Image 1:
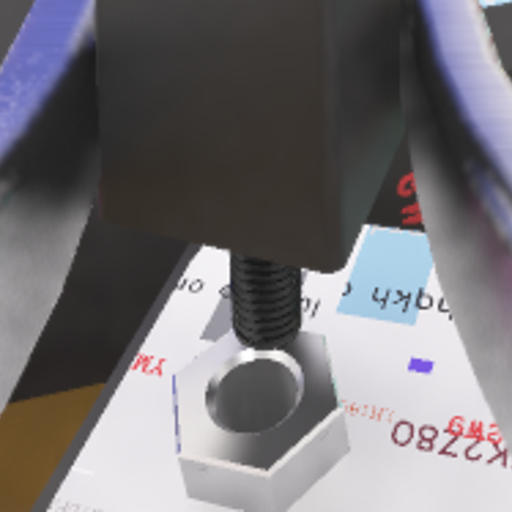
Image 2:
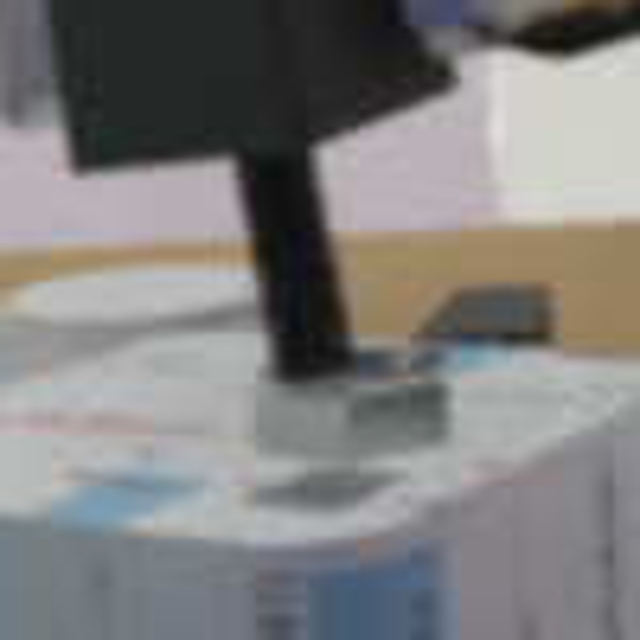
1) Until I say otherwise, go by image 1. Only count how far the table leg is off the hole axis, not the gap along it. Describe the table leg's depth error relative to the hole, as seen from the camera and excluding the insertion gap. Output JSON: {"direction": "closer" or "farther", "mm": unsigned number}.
{"direction": "farther", "mm": 6.7}
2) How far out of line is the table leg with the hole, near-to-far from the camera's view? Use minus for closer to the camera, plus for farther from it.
+6.7 mm
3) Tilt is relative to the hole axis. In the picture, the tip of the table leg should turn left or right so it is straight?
right
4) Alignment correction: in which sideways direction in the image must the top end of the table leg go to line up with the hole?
Left
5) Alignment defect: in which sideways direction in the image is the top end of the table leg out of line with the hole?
Right
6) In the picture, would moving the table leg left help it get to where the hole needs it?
Yes
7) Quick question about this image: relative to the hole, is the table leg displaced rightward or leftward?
It's displaced rightward.
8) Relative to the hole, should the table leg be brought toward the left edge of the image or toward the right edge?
It should be brought toward the left edge.
